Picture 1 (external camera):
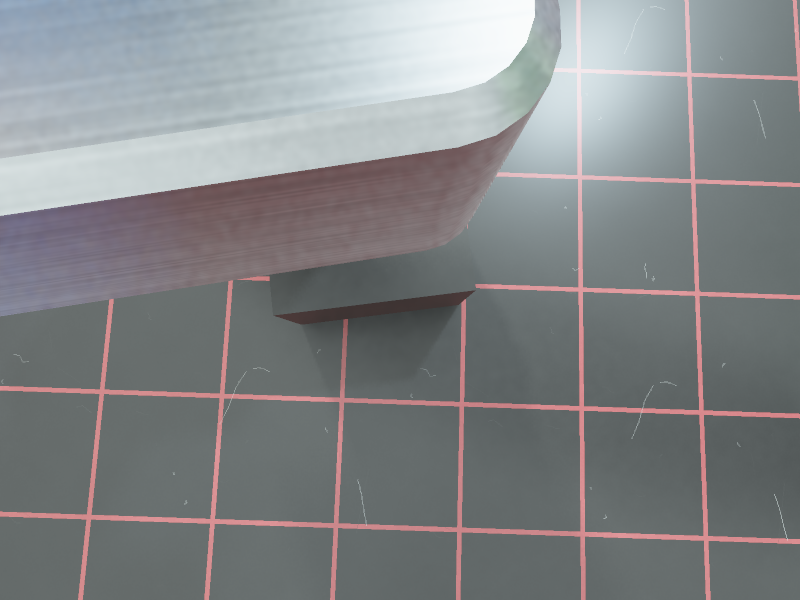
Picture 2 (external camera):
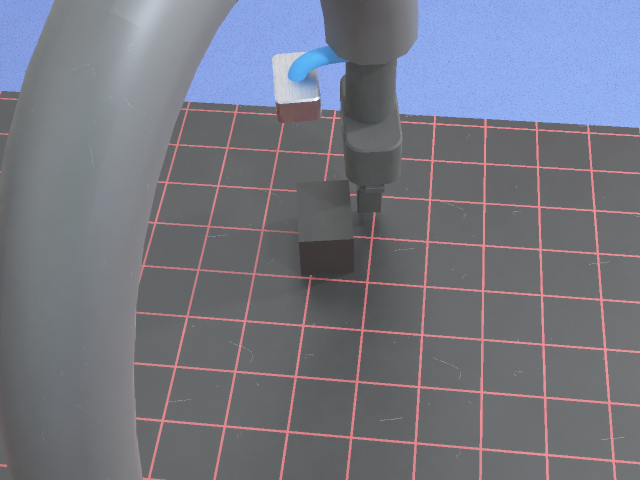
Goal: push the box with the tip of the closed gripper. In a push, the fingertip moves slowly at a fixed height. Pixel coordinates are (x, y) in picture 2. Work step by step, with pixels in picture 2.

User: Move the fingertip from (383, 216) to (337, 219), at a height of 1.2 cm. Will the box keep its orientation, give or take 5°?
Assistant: Center of mass: (325, 227)
Looking along the push, its line passes 1.8 cm right of the center of mass.
Pushing on the right turns it counterclockwise.
Answer: No.
